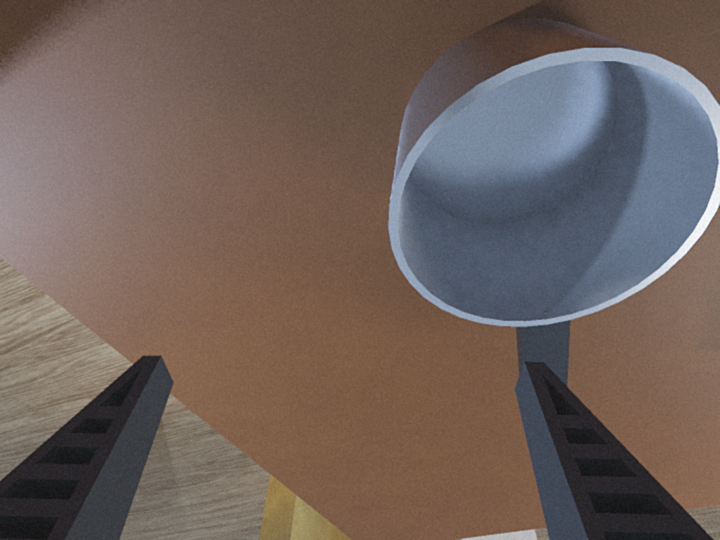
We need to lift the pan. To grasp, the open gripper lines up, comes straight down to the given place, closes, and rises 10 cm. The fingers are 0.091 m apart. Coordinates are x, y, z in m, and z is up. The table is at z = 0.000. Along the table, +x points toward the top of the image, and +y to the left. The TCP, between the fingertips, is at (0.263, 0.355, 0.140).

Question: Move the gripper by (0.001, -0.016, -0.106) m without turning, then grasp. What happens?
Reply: It's held firmly, and lifts cleanly.

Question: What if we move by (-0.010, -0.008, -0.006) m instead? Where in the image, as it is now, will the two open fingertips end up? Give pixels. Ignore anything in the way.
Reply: (212, 375) and (535, 380)

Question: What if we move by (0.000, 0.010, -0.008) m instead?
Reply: (142, 343) and (474, 348)

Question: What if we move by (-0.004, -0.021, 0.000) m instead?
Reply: (248, 380) and (595, 387)

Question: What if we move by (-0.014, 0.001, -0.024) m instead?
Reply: (201, 335) and (486, 339)

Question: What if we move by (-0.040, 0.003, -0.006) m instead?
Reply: (198, 430) and (476, 436)

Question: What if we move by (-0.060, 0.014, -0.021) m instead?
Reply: (193, 420) and (432, 425)

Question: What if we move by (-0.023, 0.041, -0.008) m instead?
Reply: (67, 389) and (361, 395)
